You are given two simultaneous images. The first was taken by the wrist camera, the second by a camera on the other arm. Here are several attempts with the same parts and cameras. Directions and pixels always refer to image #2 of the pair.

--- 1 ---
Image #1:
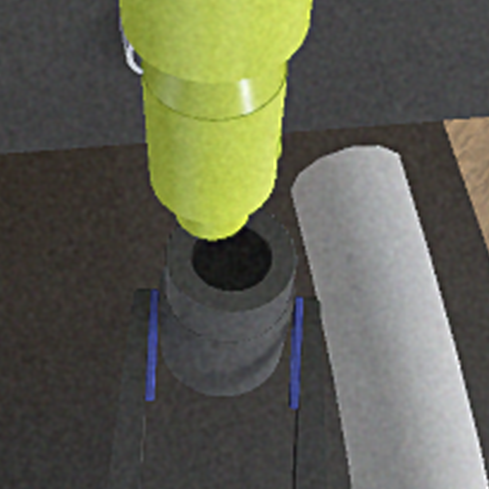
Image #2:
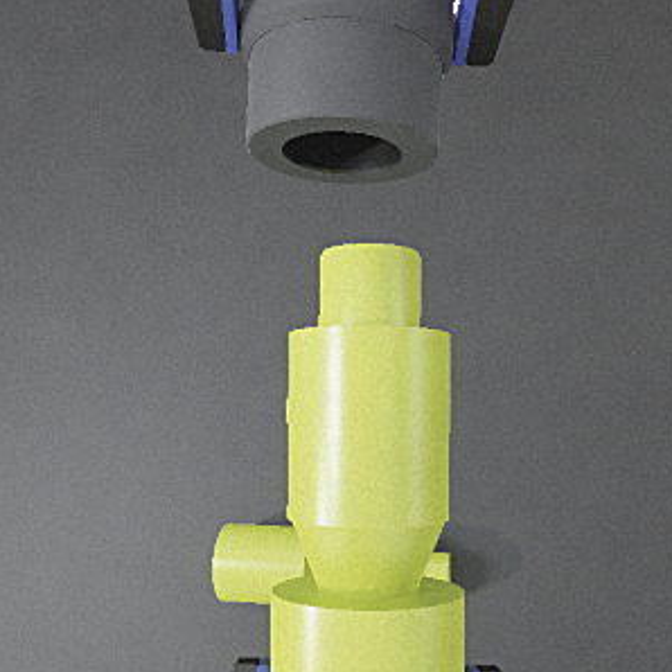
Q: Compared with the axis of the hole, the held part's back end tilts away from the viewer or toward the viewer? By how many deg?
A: away, 1 degree
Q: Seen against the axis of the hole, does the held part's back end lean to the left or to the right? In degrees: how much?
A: right, 2 degrees
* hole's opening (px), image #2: [342, 154]
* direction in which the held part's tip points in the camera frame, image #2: [0.01, -1.00, 0.02]

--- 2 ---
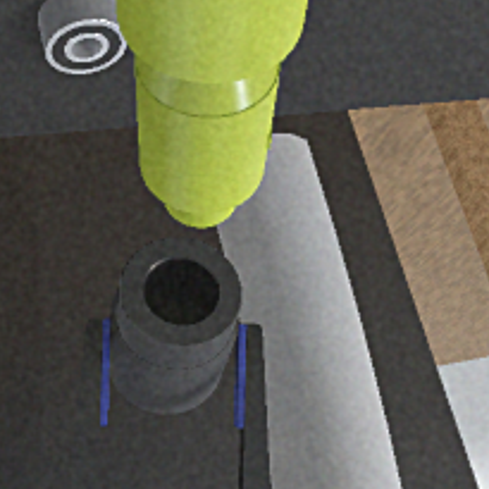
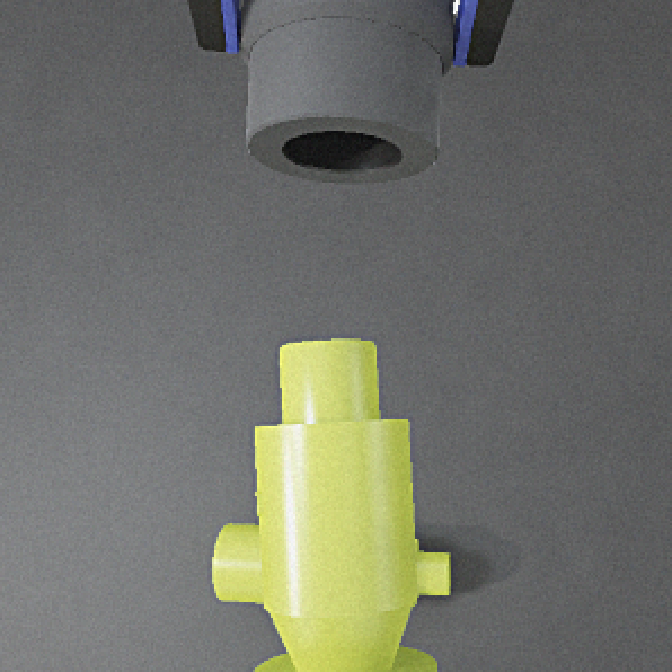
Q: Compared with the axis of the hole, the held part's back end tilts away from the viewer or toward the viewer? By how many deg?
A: away, 1 degree
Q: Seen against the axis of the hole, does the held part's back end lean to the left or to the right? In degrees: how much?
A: right, 6 degrees
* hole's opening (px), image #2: [342, 154]
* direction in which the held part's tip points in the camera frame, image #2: [-0.05, -1.00, 0.02]

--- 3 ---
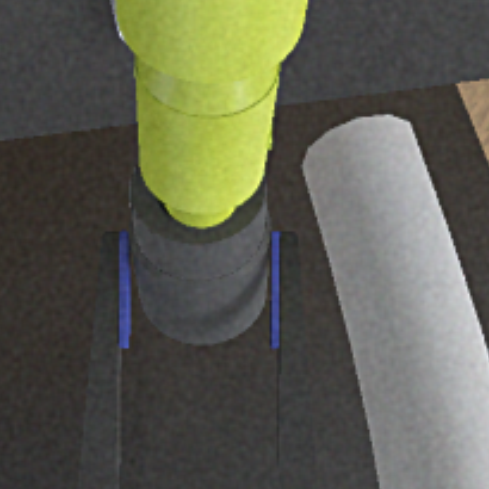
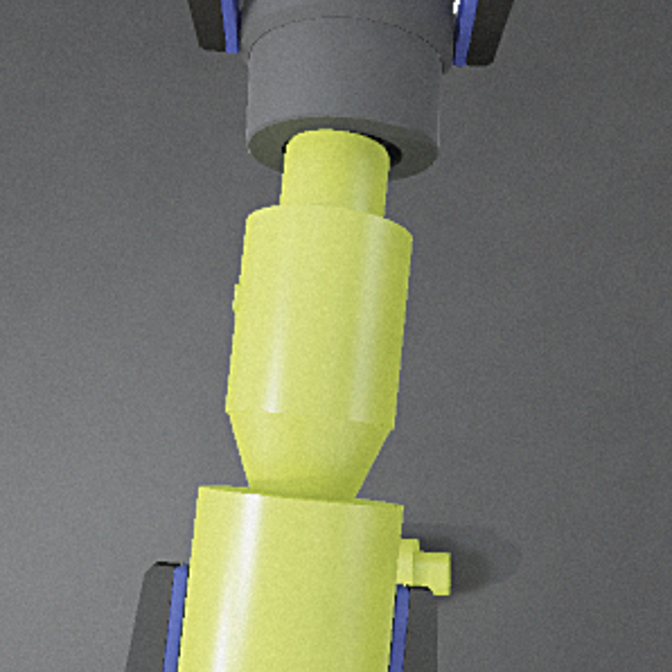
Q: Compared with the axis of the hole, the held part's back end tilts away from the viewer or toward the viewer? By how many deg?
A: toward, 2 degrees
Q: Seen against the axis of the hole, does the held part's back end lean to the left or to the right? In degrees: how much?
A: left, 3 degrees
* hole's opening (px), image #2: [342, 154]
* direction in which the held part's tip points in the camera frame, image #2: [0.10, -0.99, 0.08]
